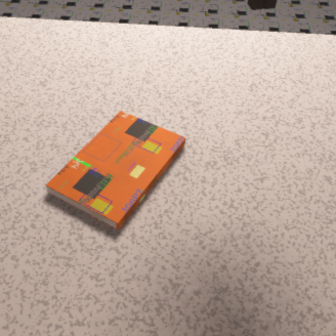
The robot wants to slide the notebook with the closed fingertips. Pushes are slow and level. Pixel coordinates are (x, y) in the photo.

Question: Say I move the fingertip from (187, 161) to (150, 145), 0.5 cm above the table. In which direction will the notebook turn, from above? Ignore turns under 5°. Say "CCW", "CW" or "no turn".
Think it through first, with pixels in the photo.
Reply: In the photo, it goes mostly left.
The center of mass is at (119, 163).
The push's line passes above the center of mass.
Pushing left, above the center of mass, turns it counterclockwise.
Answer: CCW
